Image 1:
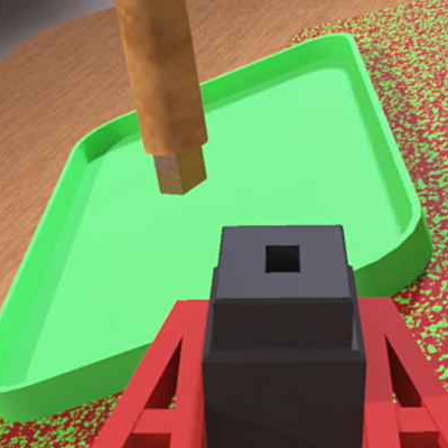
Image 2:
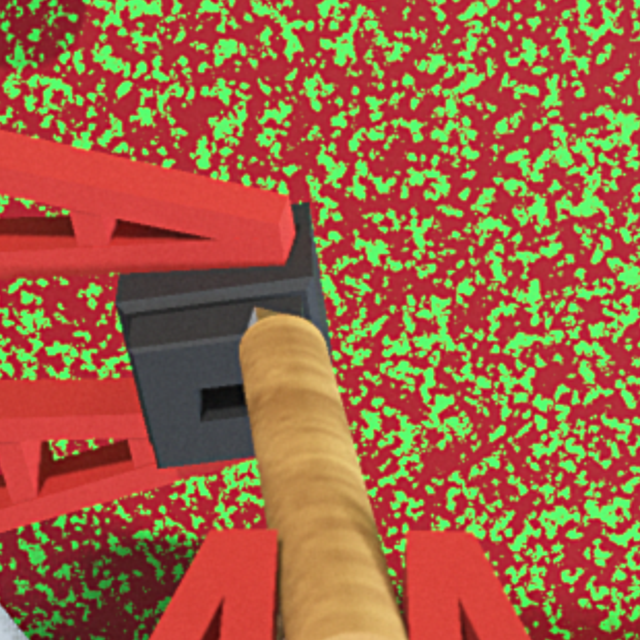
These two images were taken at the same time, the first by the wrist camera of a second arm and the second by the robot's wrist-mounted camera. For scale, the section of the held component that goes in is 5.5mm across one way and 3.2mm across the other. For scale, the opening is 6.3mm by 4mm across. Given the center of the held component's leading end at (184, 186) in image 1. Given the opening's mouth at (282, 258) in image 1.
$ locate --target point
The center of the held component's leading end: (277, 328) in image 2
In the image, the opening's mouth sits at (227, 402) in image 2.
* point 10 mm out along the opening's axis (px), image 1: (281, 178)
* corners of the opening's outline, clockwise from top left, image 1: (265, 245), (299, 244), (300, 272), (264, 273)
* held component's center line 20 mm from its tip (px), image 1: (152, 12)
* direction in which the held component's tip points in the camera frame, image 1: [0.13, 0.90, 0.42]
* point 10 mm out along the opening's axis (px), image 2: (226, 461)
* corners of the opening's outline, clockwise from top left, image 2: (193, 389), (255, 381), (261, 414), (200, 422)
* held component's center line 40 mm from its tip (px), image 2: (329, 564)
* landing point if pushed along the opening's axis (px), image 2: (277, 295)
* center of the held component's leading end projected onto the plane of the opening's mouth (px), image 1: (187, 231)
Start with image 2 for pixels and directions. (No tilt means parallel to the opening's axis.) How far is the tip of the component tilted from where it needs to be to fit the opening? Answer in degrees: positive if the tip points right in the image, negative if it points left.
-5°
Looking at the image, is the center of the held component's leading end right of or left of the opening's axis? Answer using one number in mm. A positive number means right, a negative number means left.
5
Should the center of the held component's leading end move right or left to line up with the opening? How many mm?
left, 5 mm
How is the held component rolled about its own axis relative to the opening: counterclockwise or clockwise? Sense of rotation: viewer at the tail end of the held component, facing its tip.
clockwise
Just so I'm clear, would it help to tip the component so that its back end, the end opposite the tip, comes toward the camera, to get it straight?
No
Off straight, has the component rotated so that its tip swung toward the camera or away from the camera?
Away from the camera
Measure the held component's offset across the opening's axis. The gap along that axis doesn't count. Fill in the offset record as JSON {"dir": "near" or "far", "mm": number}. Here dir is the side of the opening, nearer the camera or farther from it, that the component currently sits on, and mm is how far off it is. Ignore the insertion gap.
{"dir": "near", "mm": 12}
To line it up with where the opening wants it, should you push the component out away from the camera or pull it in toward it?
Push out
